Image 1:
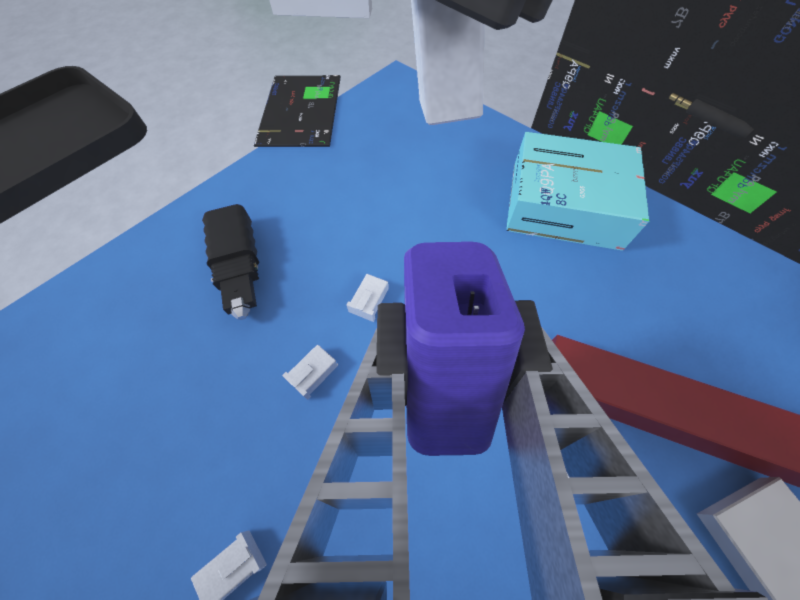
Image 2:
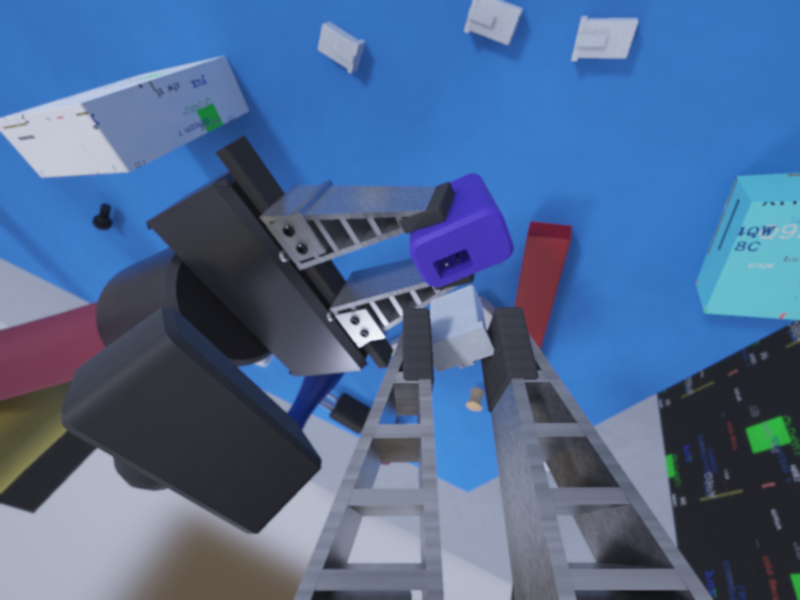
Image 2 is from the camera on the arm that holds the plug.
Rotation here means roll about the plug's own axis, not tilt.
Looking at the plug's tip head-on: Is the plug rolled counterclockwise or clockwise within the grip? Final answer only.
clockwise
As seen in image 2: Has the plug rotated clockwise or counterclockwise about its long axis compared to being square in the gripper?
counterclockwise
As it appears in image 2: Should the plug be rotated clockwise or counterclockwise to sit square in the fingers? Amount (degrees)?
26.4° clockwise
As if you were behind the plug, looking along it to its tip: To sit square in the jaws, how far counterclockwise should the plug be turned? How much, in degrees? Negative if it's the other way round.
-26.4
